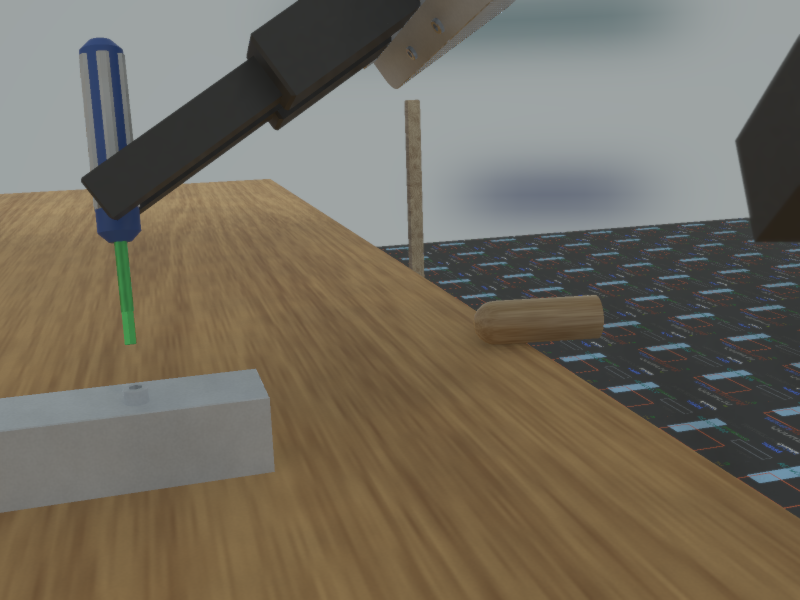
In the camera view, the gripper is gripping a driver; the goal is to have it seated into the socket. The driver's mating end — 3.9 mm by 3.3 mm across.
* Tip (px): (130, 344)
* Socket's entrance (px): (135, 387)
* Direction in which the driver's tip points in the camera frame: [0.10, 0.99, 0.00]
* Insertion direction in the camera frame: [0.03, 0.97, 0.23]
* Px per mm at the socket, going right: 3.5
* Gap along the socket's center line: 11.9 mm
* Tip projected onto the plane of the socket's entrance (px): (134, 381)
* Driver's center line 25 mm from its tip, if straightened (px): (122, 263)
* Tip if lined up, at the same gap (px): (131, 349)
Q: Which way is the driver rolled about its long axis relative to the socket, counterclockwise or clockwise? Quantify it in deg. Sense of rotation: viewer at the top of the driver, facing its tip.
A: Can't tell exactly from this view: somewhere between 25 deg clockwise and 11 deg counterclockwise. I'd look again from closer, or from another side.
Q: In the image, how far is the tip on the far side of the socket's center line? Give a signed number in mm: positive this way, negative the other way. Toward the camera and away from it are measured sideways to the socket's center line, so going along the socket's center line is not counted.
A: 5.3
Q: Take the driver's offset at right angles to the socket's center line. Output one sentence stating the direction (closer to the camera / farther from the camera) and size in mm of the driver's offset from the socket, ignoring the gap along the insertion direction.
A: The driver is 5.3 mm farther from the camera.
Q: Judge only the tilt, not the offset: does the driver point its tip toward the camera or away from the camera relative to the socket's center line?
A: Toward
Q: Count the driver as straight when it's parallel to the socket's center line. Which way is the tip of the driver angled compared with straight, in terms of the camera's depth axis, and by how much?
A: Toward the camera, 14°
